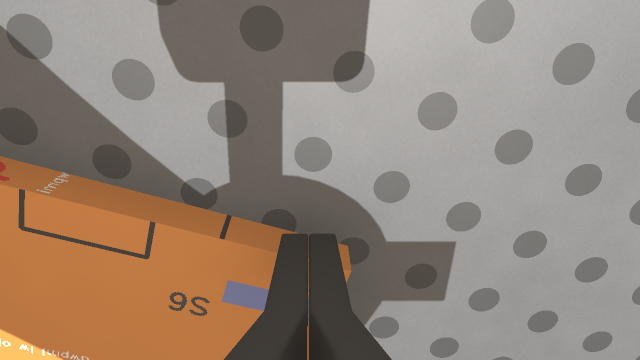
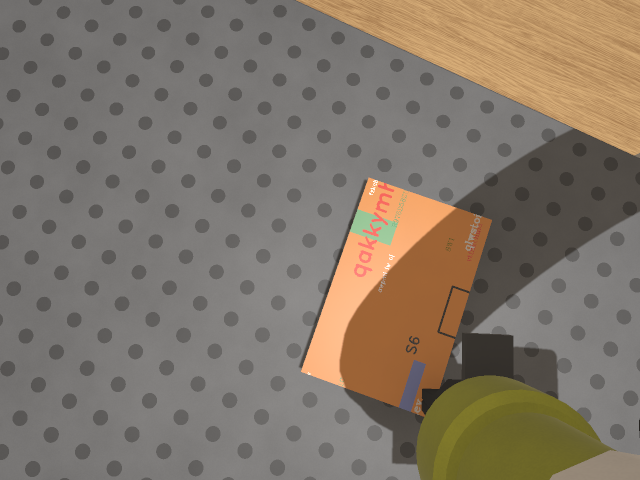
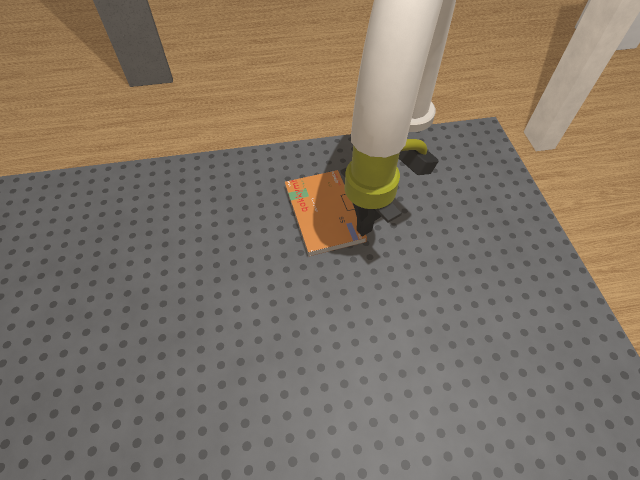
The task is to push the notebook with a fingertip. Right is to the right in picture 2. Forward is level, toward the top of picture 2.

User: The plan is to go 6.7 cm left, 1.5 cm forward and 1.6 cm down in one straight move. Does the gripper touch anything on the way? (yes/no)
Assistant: yes
